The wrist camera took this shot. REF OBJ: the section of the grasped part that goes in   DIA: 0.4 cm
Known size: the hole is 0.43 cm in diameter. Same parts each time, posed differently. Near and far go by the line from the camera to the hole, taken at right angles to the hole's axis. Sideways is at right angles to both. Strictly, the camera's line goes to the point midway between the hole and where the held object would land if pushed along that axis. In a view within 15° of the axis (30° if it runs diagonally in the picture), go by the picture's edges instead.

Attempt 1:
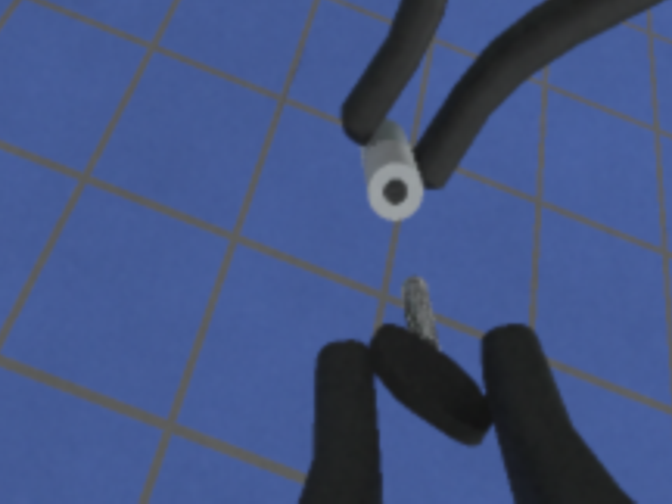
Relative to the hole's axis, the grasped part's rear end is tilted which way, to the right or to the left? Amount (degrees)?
Left, 2°
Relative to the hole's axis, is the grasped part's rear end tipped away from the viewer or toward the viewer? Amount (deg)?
Away, 1°
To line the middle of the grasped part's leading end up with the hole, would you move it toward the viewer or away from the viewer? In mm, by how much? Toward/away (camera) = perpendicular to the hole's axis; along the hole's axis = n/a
Toward, 5.5 mm
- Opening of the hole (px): (395, 191)

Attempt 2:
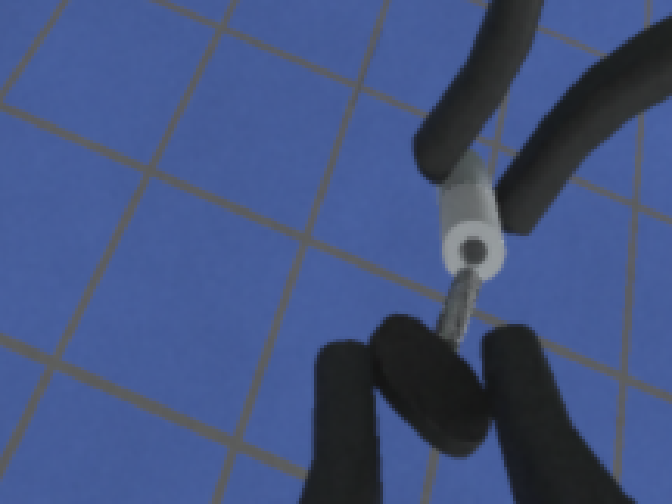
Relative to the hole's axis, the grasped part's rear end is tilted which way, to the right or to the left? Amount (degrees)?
Left, 19°
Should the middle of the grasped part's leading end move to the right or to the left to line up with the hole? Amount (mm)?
Right, 1.2 mm
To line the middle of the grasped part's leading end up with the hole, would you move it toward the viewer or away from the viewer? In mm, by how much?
Toward, 1.7 mm
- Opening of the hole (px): (473, 251)

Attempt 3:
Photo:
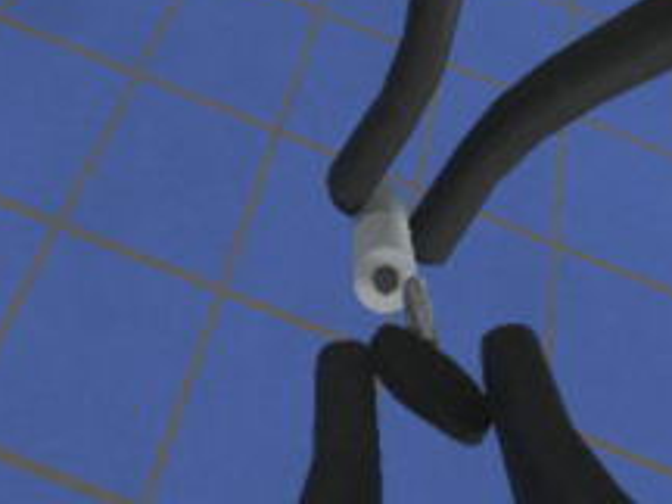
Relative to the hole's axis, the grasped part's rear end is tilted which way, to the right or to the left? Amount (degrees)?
0°
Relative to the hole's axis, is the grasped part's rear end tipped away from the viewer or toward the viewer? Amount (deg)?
0°
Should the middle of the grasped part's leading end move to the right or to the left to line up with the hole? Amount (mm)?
Left, 4.0 mm
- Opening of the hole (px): (385, 280)

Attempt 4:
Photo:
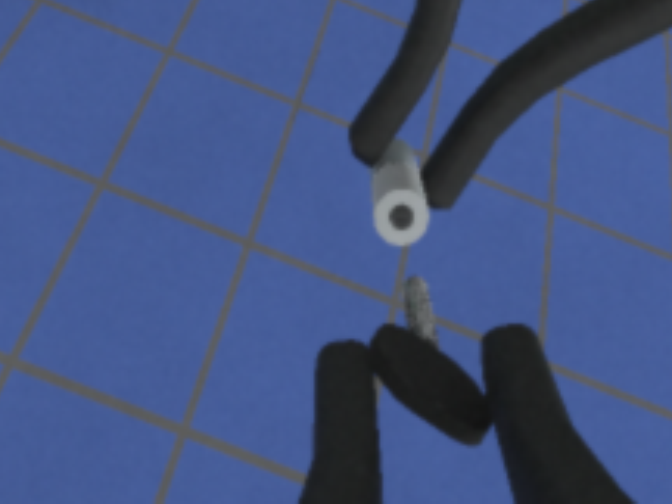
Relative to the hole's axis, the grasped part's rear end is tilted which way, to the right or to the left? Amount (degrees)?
0°
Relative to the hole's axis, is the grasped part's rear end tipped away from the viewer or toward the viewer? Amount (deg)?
0°
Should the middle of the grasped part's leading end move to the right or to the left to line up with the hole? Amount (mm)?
0.0 mm
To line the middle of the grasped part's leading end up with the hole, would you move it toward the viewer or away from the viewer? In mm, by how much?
0.0 mm
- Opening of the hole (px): (401, 217)

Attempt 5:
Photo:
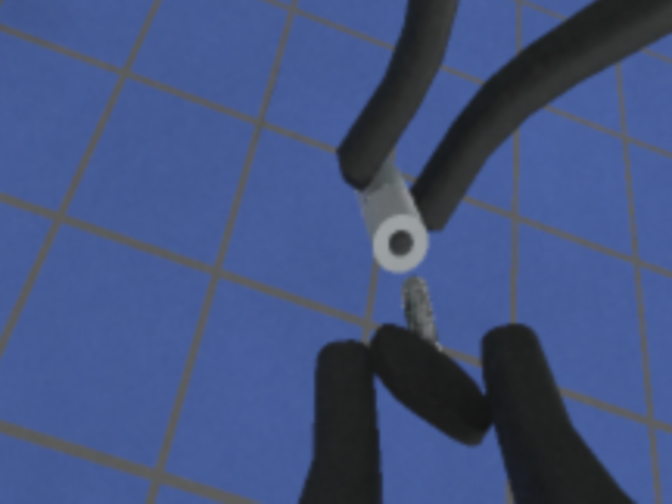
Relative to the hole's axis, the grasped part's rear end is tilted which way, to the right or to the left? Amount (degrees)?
Left, 6°
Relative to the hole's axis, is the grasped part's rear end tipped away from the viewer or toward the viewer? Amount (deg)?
Toward, 2°
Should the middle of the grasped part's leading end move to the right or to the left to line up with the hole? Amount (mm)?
Right, 0.5 mm
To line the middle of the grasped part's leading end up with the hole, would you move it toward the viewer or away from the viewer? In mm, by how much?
Away, 3.1 mm
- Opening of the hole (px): (400, 243)

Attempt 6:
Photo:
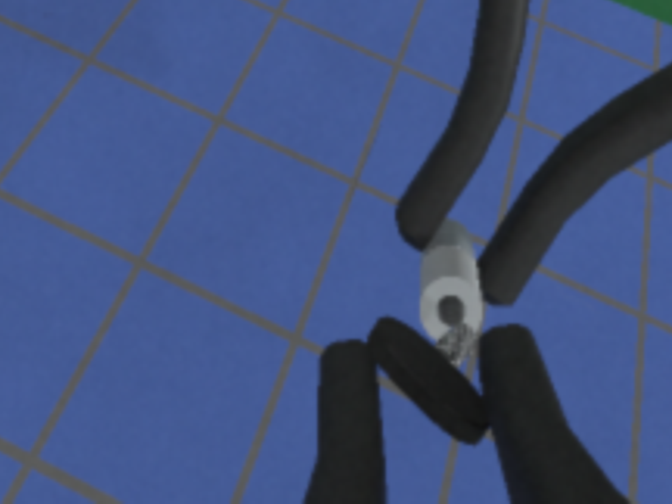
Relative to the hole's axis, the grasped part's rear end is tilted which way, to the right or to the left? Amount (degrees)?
Left, 13°
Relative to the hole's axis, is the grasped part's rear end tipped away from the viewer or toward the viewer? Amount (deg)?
Toward, 14°
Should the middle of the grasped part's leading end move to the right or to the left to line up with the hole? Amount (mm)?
Left, 1.4 mm
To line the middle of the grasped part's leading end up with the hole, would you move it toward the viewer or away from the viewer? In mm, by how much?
Toward, 1.6 mm
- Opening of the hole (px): (451, 310)

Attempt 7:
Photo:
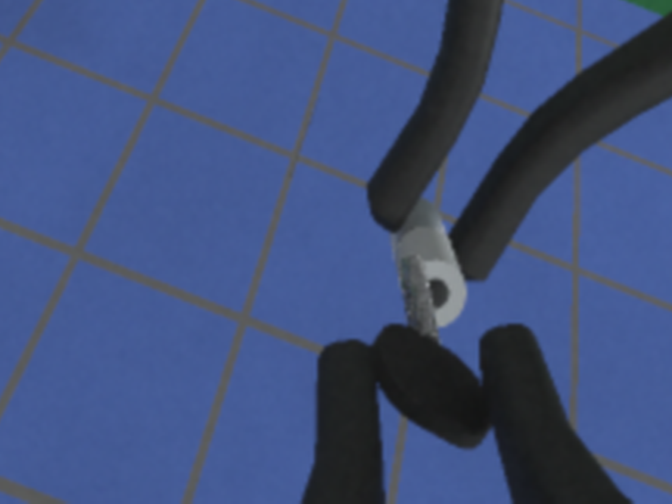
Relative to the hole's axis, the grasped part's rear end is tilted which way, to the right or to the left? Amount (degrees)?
Left, 4°
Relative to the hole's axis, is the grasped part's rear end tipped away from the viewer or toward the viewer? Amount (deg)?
Away, 13°
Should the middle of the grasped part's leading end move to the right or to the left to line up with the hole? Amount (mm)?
Right, 2.1 mm
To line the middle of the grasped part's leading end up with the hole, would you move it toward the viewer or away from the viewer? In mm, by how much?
Away, 5.6 mm
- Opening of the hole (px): (434, 294)

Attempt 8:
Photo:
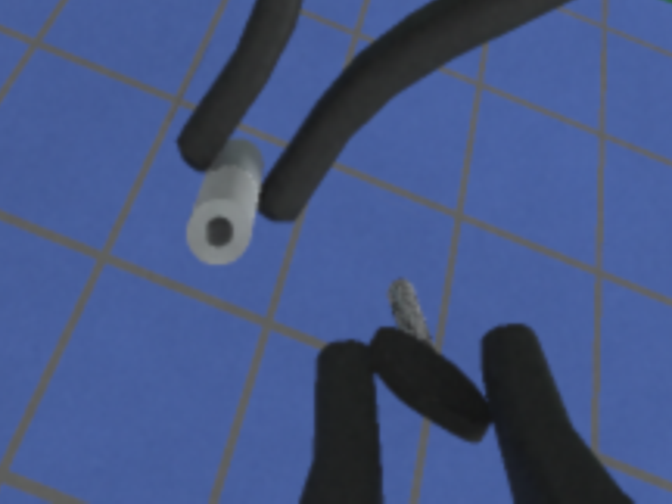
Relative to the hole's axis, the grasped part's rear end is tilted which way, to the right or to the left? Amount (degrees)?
Right, 5°
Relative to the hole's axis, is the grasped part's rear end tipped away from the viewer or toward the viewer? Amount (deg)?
Toward, 1°
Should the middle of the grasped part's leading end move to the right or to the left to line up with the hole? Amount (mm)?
Left, 26.9 mm
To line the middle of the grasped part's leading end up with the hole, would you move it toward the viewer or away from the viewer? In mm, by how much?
Toward, 7.5 mm
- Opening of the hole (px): (219, 231)
